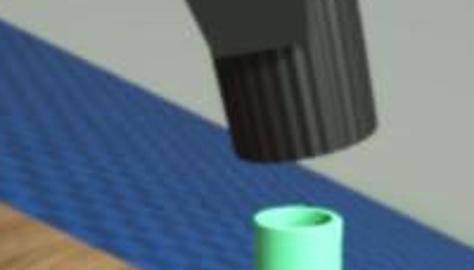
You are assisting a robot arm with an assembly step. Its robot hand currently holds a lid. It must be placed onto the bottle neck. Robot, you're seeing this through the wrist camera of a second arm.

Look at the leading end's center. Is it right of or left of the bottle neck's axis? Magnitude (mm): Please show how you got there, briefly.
Leading end at (305, 138), bottle neck at (297, 217)
Gap along the axis ≈ 8.5 mm
Pushed straight on, it lands at (305, 211)
Its miss has a component of 7.1 px right
Scale that way ≈ 8.58 px/mm
Offset = 7.1 / 8.58 = 0.8 mm
Answer: 0.8 mm right
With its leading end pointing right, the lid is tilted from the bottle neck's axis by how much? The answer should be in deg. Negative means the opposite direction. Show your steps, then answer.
Leading end at (305, 138)
10 mm back along its center line: (288, 49)
If it were straight, that would be at (307, 46)
The difference has a component of 18.8 px left
At about 9.14 px/mm, that's 18.8 / 9.14 = 2.1 mm
Its rear end leans asin(2.1 / 10) = 12° that way, so its leading end points right
Answer: 12
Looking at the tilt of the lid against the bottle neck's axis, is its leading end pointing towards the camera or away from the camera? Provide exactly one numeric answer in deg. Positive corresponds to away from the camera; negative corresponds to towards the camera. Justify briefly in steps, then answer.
If it were straight, the lid would be seen about 80° from end-on
It's seen about 75° from end-on
Its rear end leans 80 - 75 = 5° towards the camera, so its leading end points away from the camera
Answer: 5
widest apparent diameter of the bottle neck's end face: 87 px
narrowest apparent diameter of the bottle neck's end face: 22 px
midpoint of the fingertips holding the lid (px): (283, 40)
